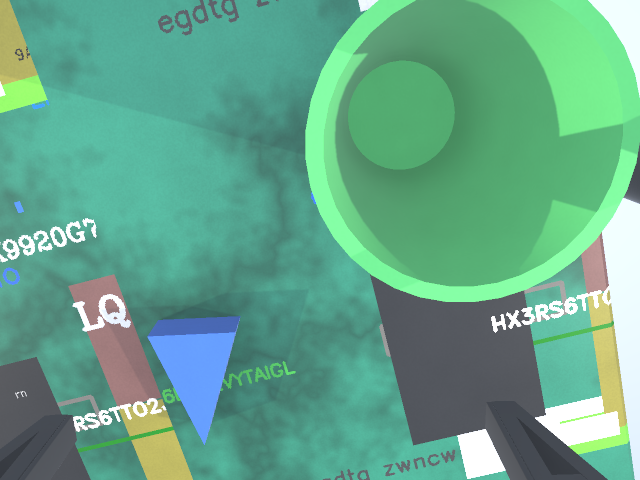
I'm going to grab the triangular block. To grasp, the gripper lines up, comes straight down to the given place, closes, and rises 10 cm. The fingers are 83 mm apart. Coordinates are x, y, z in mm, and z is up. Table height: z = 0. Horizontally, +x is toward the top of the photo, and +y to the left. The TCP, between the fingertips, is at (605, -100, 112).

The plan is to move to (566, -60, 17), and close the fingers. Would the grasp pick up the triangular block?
No
